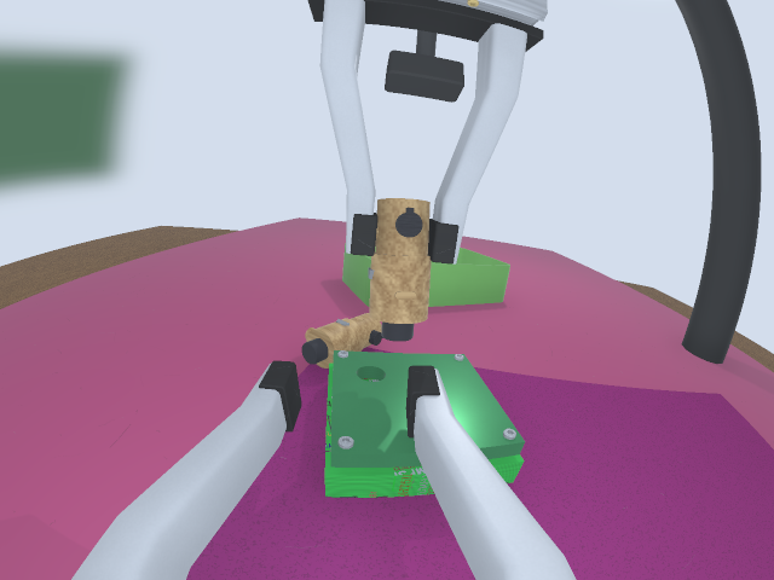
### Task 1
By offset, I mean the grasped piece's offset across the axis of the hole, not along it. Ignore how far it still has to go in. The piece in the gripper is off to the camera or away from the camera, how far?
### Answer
To the camera, 4.6 mm.

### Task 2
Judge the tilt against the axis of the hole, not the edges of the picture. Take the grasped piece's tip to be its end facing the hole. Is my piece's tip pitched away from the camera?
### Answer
No.

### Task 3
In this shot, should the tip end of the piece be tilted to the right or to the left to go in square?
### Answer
It should be tilted to the left.

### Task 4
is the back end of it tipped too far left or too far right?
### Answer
left

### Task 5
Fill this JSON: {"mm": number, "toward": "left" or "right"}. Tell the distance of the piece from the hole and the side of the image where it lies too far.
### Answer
{"mm": 10.6, "toward": "right"}
